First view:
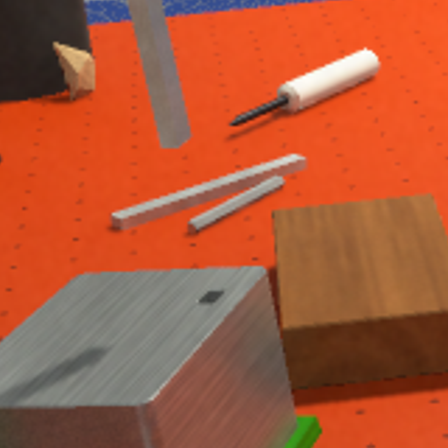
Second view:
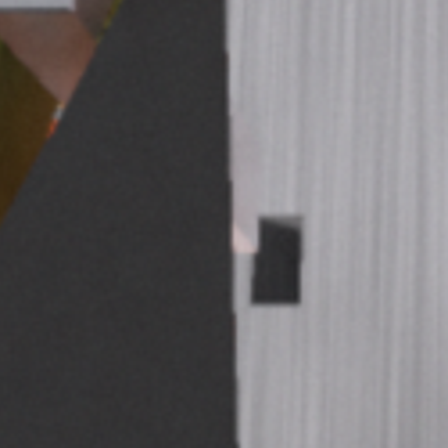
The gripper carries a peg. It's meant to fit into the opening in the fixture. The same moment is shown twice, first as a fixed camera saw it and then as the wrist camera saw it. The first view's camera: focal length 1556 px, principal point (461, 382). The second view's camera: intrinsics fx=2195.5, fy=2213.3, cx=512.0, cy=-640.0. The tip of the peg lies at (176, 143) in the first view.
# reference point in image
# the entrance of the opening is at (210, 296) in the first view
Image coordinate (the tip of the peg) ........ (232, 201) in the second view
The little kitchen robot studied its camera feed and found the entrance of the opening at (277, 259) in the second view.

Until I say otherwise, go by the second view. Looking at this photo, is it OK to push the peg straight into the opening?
Yes. It's lined up and straight, so push it straight in.
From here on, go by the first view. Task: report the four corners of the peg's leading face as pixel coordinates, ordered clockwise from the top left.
(161, 149), (174, 138), (192, 137), (179, 147)
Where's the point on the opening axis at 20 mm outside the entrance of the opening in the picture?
(192, 213)
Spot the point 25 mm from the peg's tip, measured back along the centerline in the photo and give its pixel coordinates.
(151, 28)
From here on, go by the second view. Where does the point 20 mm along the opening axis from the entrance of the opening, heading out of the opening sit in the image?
(254, 229)
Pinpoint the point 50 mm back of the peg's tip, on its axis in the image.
(131, 63)
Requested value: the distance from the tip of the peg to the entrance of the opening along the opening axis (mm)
36.1 mm
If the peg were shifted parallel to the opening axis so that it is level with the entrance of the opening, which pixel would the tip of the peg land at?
(277, 259)
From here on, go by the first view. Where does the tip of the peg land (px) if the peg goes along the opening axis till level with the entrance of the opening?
(210, 296)
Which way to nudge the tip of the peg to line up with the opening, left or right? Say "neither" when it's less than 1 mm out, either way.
neither
